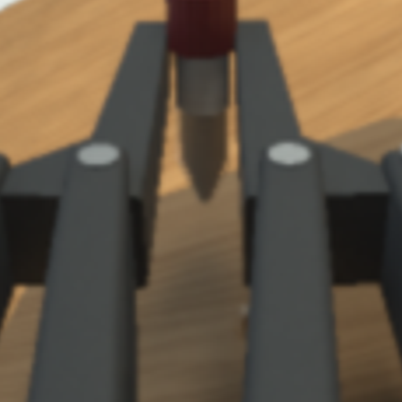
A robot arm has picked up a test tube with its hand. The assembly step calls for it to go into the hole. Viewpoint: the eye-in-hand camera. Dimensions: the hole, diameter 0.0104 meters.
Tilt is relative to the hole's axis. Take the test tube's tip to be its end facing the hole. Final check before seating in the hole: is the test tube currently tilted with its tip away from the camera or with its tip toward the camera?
It is tilted with its tip 9.0° away from the camera.
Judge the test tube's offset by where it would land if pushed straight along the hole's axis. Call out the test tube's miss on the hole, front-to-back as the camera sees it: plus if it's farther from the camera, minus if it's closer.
+27.8 mm
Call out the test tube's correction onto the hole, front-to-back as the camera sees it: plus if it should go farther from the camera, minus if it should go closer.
-27.8 mm
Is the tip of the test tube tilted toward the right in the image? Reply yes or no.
no
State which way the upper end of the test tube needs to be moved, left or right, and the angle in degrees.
Left, 23.8 degrees
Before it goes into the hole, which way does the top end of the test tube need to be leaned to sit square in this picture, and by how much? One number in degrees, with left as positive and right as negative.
23.8°
